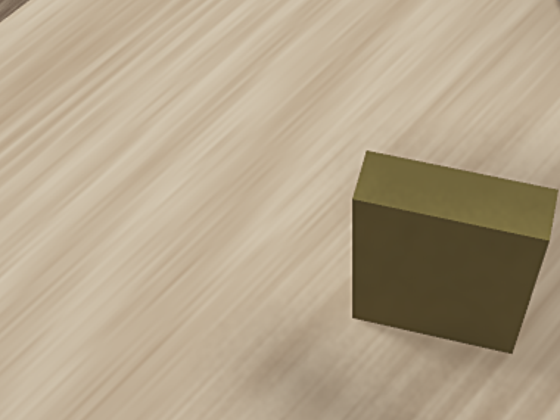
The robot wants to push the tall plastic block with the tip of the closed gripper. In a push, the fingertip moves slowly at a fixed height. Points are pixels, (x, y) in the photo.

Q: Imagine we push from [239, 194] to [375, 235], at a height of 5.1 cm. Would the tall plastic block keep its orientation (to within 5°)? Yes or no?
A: Yes
